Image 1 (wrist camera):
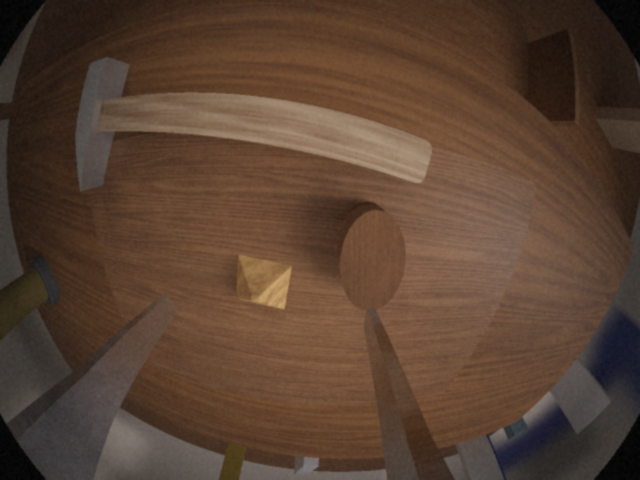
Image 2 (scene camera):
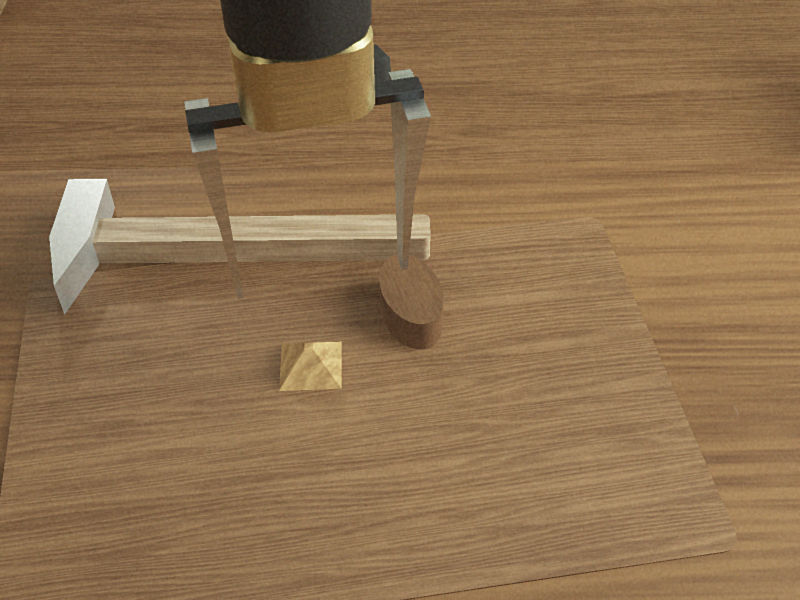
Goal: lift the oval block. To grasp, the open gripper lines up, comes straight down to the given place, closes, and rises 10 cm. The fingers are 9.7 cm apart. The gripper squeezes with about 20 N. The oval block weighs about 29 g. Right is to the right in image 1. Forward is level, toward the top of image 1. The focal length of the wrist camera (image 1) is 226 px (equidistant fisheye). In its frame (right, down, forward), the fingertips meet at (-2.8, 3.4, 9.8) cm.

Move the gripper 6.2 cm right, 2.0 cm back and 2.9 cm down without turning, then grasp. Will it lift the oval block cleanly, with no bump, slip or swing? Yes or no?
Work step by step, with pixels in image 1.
Open fingertips: (296, 309) and (443, 305)
Their height above the table: 2.8 cm
Way in: clear.
Between the pads: nothing. They close 0.4 cm short of it.
Answer: No
